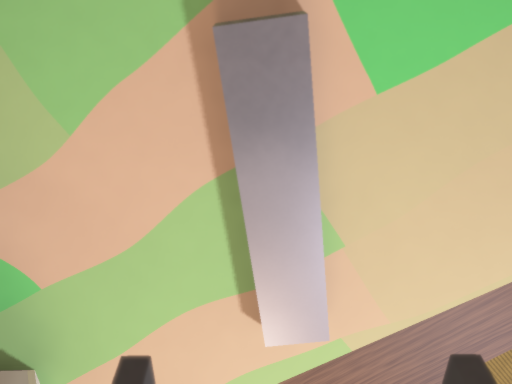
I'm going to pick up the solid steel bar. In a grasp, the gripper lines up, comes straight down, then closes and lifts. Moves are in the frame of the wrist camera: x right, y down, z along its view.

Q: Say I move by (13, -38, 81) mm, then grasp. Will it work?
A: Yes

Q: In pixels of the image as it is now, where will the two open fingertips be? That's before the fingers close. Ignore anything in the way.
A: (231, 203) and (386, 202)

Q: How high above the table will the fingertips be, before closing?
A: 4 mm
